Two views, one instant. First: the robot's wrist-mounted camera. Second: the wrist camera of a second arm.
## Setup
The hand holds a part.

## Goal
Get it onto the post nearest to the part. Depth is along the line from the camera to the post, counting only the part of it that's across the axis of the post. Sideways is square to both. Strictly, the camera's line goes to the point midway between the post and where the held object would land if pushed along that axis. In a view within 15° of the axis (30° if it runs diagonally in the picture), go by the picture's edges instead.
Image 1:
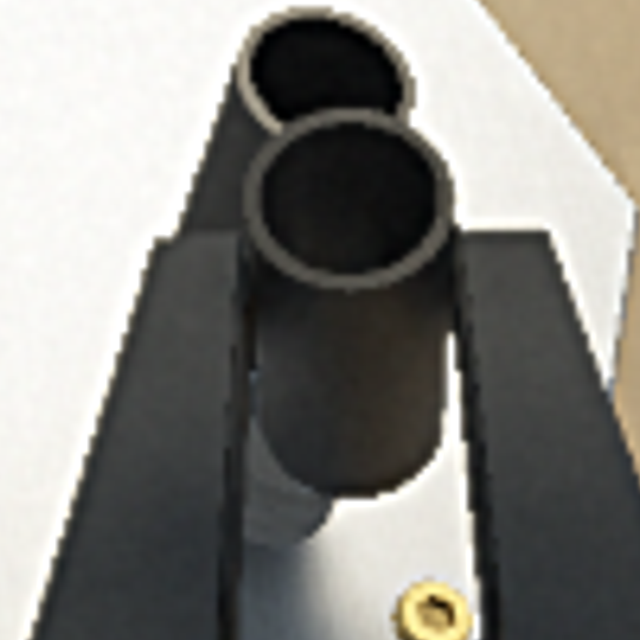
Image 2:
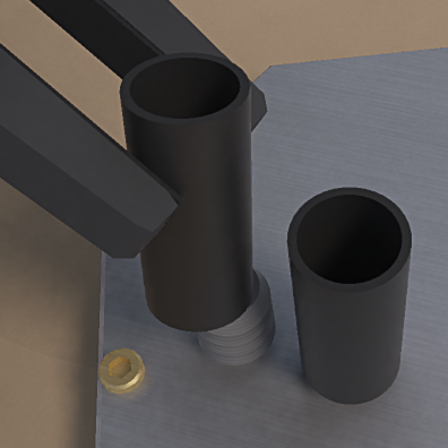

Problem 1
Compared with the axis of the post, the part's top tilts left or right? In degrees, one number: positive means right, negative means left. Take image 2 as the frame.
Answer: +8

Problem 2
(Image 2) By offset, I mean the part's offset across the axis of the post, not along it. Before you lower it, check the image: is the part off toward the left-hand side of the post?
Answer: Yes

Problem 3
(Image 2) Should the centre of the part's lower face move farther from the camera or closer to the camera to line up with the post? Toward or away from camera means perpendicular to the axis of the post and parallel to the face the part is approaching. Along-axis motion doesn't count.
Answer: farther

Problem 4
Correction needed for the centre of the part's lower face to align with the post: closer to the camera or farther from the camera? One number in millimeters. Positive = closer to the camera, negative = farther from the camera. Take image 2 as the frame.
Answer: -1

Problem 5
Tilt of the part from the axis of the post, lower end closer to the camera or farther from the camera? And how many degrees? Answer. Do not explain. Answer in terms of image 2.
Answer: closer, 13 degrees

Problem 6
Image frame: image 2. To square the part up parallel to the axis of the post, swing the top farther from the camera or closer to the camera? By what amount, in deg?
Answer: closer, 13 degrees
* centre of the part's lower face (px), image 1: (354, 418)
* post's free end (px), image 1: (305, 407)
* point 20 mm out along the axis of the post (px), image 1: (369, 273)
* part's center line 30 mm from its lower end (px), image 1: (349, 220)
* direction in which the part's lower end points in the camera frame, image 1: [0.06, 0.53, 0.85]
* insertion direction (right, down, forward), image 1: [-0.21, 0.56, 0.80]
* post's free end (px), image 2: (226, 287)
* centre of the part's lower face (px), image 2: (199, 292)
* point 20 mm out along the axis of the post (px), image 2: (207, 206)
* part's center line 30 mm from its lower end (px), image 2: (186, 109)
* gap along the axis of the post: 2 mm
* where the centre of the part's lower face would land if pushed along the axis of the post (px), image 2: (202, 301)
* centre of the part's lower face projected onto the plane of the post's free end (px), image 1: (346, 433)
